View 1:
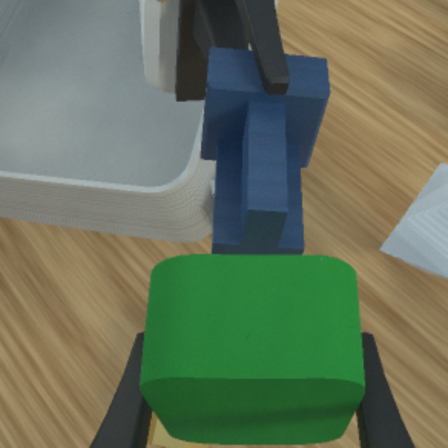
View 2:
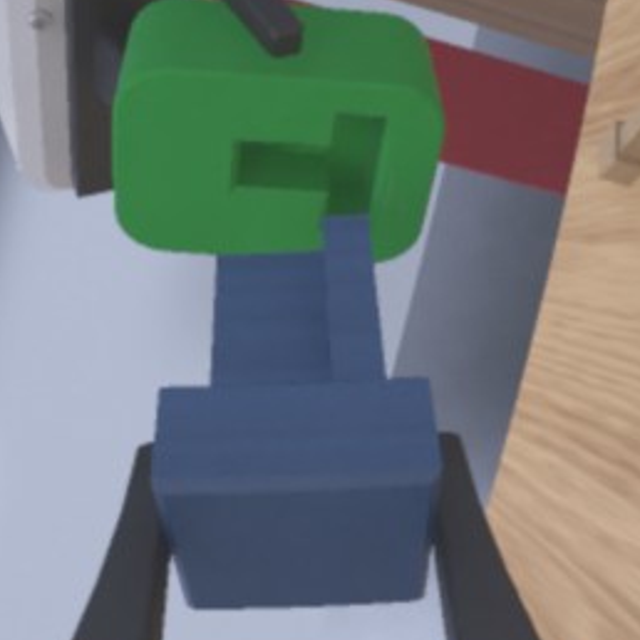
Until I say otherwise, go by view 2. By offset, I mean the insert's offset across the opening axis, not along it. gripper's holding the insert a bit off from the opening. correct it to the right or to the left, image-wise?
to the right
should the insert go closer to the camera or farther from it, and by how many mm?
closer to the camera, 1.8 mm
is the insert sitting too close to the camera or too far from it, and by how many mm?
too far from the camera, 1.8 mm
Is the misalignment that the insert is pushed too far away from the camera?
Yes
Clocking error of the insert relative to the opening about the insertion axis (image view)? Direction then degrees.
CCW 7.8 deg
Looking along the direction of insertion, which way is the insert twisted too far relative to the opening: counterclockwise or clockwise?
counterclockwise
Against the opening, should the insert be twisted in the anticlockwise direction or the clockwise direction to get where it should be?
clockwise
